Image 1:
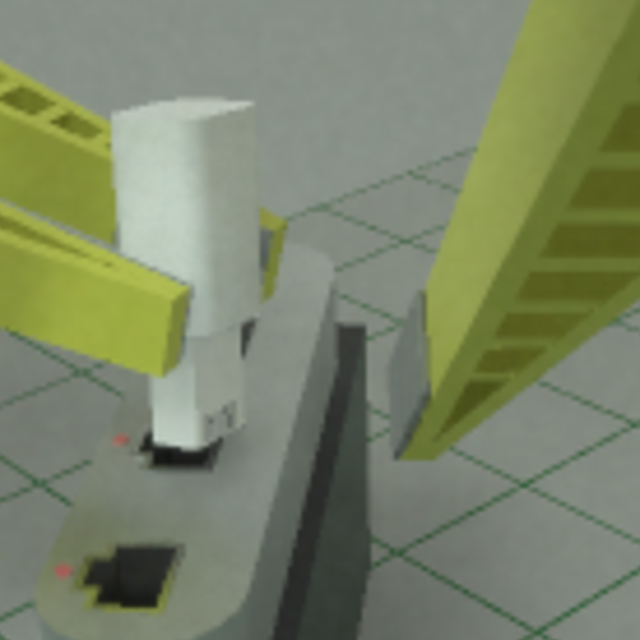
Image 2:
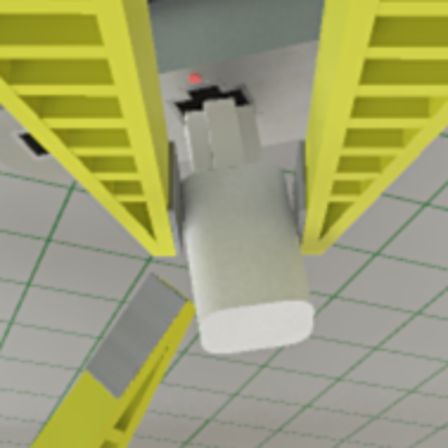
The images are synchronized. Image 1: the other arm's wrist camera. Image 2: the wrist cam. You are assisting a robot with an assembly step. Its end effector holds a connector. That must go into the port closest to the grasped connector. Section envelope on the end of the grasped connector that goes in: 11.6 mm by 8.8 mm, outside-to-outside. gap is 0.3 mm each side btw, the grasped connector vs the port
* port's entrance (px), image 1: [185, 443]
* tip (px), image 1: [200, 434]
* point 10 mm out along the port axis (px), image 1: [180, 375]
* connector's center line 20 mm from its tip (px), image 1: [192, 283]
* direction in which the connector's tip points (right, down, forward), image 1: [0.04, 0.94, 0.35]
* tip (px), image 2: [219, 120]
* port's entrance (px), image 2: [214, 107]
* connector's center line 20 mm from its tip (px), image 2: [236, 213]
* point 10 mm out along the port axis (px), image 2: [212, 156]
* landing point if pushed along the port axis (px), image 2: [219, 114]
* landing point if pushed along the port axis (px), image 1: [200, 443]
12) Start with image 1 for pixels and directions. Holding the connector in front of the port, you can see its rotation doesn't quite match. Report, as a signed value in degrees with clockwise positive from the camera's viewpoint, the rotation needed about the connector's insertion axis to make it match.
-21 degrees
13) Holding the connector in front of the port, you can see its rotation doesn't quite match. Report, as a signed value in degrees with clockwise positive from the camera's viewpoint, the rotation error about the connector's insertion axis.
+21 degrees
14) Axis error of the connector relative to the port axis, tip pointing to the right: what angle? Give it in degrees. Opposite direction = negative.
-2
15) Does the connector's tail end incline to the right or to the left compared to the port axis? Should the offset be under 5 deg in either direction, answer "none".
none
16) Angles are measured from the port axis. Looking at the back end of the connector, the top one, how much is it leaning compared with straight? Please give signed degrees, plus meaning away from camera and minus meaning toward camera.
+11°
